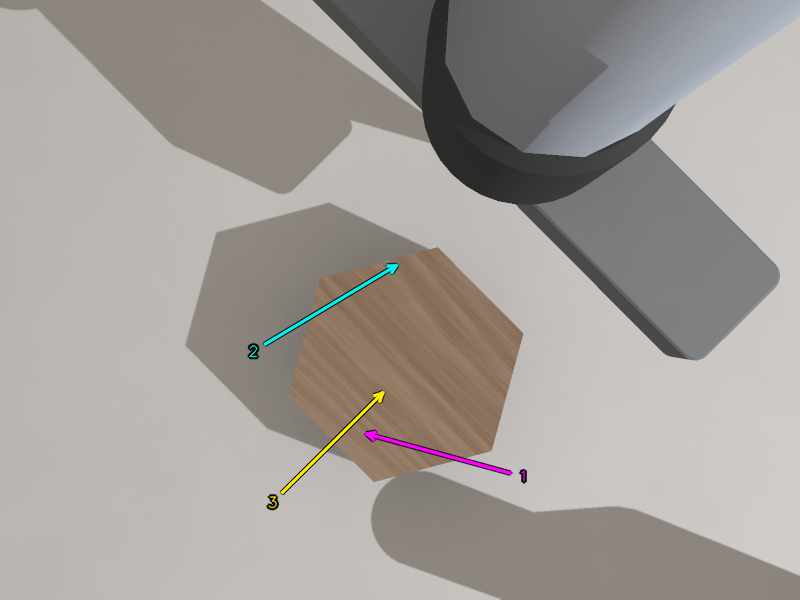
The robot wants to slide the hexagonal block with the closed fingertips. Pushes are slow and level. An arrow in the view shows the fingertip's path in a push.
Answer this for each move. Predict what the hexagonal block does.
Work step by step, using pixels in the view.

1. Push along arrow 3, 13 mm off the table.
Center of mass: [405, 362]
Path: [282, 492] to [382, 392]
Looking along the push, its line passes 2 mm right of the center of mass.
That leaves almost no lever to turn it.
Answer: It slides along with almost no turn.
